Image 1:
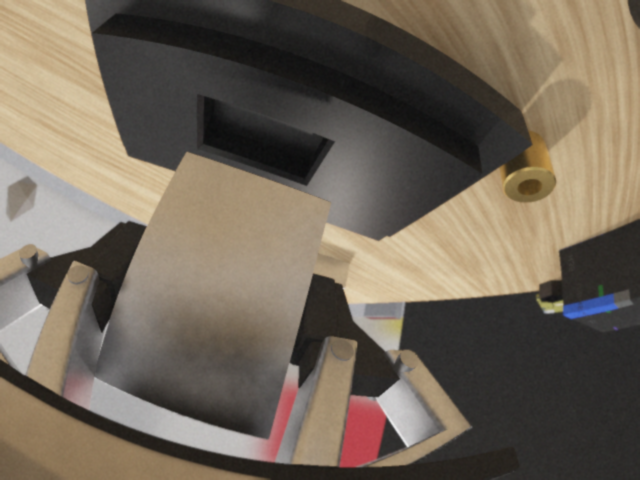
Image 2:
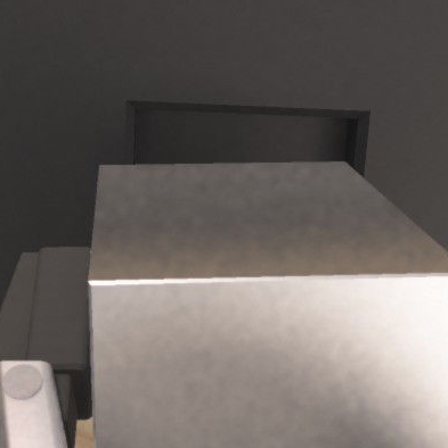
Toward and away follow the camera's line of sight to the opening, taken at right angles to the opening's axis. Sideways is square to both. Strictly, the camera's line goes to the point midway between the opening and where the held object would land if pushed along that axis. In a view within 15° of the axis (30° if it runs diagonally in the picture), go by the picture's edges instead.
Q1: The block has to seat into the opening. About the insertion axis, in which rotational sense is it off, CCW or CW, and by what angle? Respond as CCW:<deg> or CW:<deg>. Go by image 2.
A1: CCW:3
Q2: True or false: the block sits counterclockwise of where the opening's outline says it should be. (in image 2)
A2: True.
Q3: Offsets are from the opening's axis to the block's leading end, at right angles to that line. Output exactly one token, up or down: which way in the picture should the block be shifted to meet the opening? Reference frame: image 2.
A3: up
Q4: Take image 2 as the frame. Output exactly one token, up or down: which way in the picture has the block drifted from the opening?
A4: down
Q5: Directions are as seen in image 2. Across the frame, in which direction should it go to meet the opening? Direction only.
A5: right
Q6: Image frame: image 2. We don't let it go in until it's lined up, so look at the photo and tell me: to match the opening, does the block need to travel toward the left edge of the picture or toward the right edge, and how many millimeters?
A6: Toward the right edge, 5 mm
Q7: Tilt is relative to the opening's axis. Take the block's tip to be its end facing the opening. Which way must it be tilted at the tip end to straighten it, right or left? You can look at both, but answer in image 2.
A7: right
